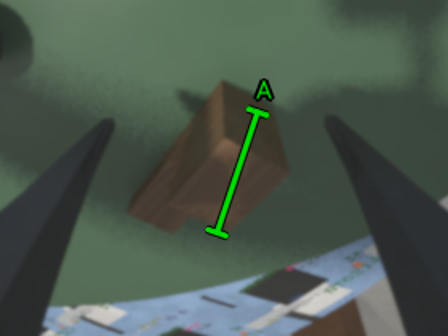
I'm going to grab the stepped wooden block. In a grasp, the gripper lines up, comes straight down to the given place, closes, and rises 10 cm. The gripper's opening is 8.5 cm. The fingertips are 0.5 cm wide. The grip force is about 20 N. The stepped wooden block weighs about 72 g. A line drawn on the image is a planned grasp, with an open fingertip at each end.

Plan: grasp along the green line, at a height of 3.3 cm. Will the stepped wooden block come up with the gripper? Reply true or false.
true
